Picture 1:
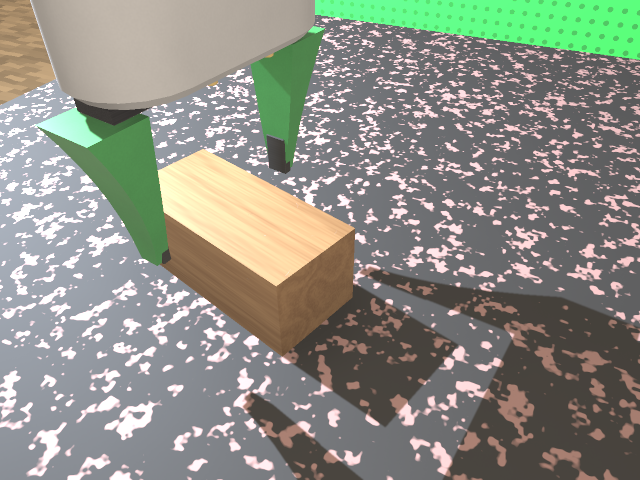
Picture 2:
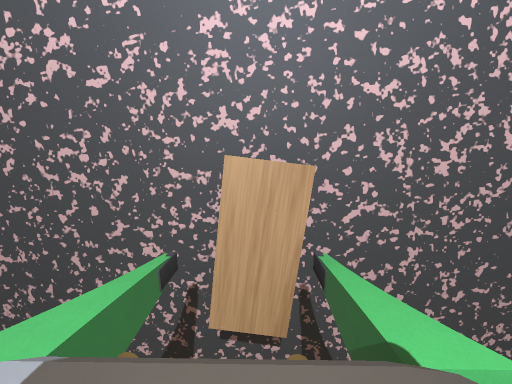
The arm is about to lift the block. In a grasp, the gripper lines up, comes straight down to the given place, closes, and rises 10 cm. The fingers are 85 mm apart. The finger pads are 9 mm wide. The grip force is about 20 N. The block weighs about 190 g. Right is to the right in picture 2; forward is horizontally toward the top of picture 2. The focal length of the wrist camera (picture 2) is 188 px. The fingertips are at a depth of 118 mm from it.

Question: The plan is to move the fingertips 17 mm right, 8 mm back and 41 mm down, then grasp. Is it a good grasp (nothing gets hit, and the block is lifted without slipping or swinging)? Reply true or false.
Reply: true
